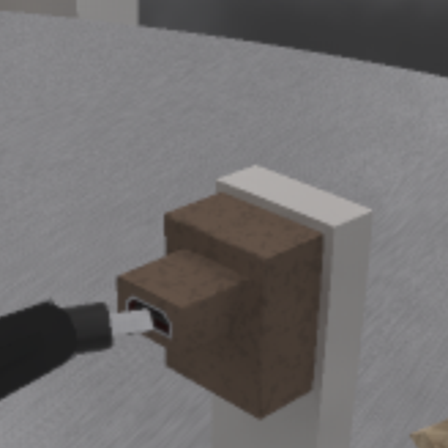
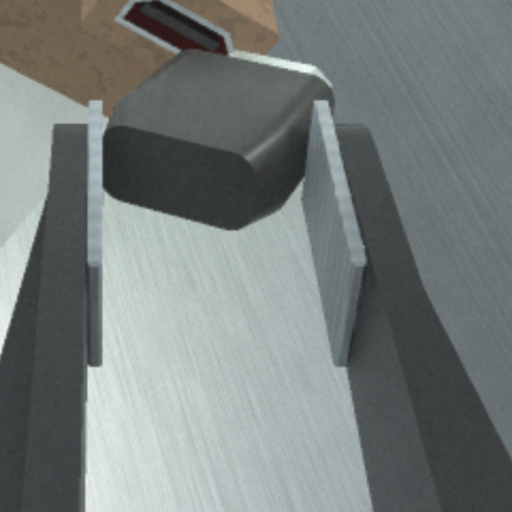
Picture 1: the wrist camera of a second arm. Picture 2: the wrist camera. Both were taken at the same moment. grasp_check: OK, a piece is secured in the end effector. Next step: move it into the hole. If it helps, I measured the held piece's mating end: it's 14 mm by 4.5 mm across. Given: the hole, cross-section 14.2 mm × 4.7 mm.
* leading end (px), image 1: (146, 321)
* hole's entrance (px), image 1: (148, 315)
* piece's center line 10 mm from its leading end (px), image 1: (100, 327)
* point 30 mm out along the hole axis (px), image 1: (44, 362)
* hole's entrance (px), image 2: (180, 31)
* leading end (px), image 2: (274, 75)
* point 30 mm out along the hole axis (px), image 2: (195, 195)
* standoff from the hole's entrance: 9 mm
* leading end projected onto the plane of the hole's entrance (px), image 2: (266, 33)
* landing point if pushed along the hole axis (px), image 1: (175, 307)
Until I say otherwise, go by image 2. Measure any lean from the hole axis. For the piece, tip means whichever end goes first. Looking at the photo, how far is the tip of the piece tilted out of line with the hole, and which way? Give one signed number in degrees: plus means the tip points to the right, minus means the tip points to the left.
22°
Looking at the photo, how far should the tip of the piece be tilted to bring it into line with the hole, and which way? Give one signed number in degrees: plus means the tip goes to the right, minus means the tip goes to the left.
-22°
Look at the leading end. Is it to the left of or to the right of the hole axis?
right
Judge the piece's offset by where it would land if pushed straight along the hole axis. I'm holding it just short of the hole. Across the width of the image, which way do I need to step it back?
To the left.
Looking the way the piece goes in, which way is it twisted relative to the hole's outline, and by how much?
Counterclockwise, 33°
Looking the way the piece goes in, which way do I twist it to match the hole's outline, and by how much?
Clockwise, 33°
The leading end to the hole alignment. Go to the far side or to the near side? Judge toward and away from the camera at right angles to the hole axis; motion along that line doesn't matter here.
near side
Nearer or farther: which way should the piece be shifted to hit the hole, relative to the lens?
Nearer
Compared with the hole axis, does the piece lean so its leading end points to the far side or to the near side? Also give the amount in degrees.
far side, 20°
